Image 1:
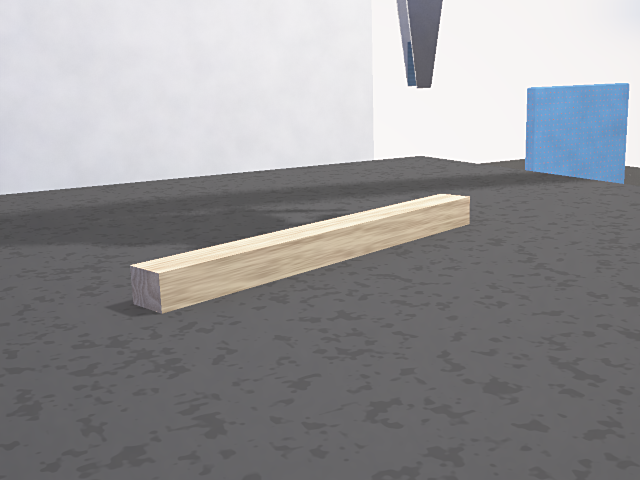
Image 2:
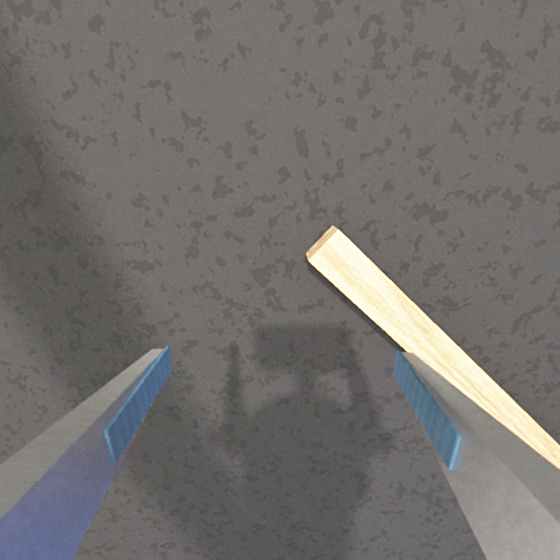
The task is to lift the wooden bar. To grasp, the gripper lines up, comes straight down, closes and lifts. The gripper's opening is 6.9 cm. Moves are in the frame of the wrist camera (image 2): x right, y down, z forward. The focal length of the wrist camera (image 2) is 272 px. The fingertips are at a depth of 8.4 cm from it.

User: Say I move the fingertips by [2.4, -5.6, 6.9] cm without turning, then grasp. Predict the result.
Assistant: A finger catches its edge, and pushes it aside.

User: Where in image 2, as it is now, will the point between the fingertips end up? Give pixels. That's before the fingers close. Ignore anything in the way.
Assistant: [323, 224]

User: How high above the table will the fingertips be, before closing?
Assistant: 0.5 cm
